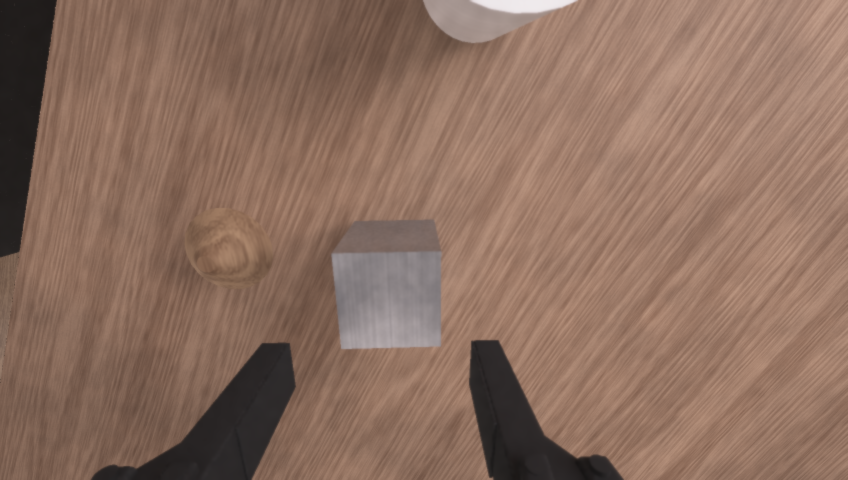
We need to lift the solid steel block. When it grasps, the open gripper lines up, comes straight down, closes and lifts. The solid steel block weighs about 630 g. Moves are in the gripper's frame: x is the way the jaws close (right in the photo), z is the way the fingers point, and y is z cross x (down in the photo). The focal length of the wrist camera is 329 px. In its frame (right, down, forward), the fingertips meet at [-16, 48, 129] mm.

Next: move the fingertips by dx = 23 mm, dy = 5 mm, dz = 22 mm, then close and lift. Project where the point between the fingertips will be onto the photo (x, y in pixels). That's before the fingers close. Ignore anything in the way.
[438, 340]

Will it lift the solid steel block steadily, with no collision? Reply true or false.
false

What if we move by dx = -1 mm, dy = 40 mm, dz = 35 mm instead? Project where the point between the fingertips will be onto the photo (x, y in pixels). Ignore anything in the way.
[388, 384]

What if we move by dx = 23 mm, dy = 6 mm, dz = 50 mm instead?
[433, 312]

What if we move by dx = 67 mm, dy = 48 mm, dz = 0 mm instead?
[539, 453]

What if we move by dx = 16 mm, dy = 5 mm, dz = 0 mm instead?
[423, 374]

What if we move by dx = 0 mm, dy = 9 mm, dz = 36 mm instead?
[389, 332]
